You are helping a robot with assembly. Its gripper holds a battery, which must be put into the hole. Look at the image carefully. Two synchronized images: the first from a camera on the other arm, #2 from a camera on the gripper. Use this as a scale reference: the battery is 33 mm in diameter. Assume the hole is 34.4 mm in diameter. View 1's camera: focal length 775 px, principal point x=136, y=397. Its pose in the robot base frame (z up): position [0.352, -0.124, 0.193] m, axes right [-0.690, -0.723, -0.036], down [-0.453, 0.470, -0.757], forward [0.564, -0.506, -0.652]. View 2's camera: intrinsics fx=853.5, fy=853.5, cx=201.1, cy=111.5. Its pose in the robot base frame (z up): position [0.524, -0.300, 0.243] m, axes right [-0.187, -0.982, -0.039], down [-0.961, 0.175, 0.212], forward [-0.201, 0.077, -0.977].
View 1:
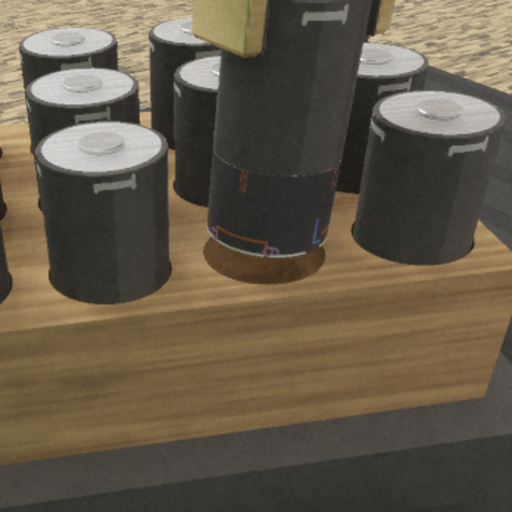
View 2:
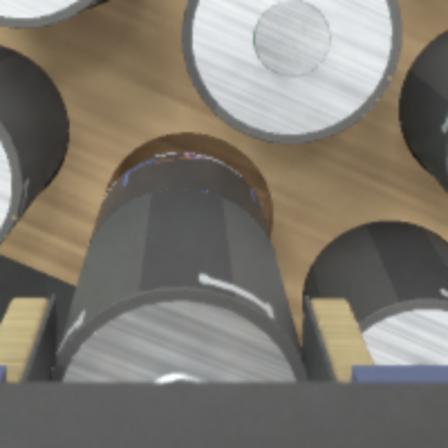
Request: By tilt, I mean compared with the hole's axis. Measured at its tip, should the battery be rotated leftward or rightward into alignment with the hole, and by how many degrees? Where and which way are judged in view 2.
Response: Rightward, 3°
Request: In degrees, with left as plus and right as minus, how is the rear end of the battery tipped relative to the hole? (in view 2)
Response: -3°
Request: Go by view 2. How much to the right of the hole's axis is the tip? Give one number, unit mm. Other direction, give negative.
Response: -1
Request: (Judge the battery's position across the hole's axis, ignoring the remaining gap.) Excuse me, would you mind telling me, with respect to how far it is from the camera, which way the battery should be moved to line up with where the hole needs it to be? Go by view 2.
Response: Nearer the camera
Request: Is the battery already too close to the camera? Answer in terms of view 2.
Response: No
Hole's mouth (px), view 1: x=263, y=251
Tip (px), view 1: x=266, y=229
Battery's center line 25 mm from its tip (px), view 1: x=278, y=140
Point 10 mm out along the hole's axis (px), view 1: x=266, y=219
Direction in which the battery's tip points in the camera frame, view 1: [-0.02, 0.77, 0.63]
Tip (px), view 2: x=181, y=234
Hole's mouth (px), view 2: x=187, y=215
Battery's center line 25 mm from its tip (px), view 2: x=180, y=289
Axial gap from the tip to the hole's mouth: 8 mm
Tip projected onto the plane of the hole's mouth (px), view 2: x=183, y=221
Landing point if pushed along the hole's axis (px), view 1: x=264, y=254
